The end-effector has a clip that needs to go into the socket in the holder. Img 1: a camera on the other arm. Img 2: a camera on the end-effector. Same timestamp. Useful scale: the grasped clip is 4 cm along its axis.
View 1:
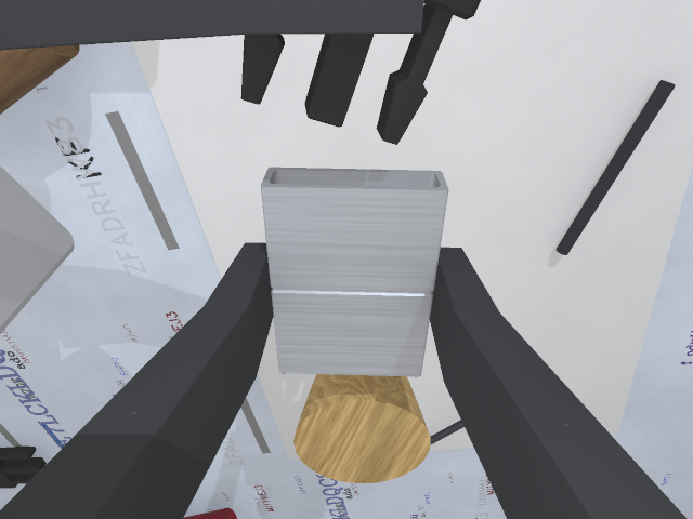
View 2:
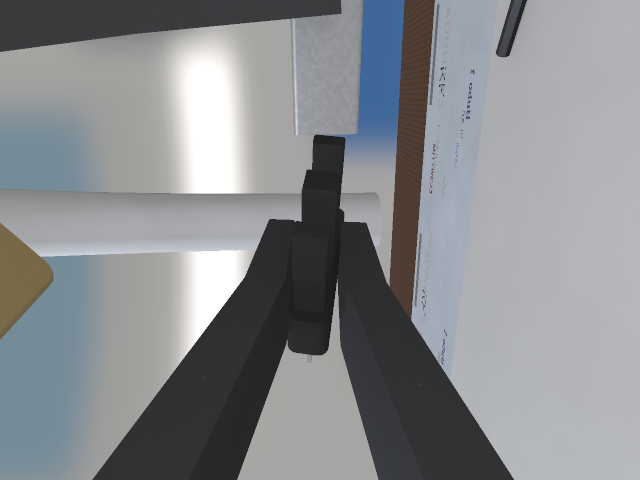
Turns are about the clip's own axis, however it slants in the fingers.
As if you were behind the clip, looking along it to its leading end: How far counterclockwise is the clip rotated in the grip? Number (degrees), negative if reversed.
6

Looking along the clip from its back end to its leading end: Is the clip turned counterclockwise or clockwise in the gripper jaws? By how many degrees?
6° counterclockwise

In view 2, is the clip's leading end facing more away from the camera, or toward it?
toward

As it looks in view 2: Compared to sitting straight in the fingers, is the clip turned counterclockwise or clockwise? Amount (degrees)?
6° clockwise

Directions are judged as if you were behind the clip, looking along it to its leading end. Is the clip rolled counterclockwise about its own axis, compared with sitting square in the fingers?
yes
